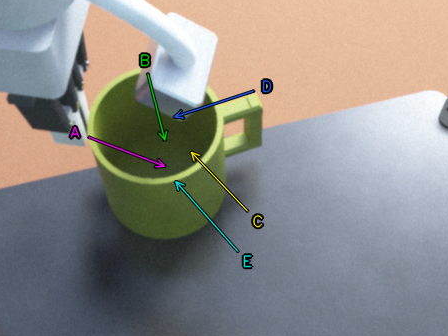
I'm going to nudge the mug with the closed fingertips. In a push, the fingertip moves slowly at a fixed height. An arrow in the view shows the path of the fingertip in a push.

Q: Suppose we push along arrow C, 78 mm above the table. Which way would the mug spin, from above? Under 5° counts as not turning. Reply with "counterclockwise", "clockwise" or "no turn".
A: no turn
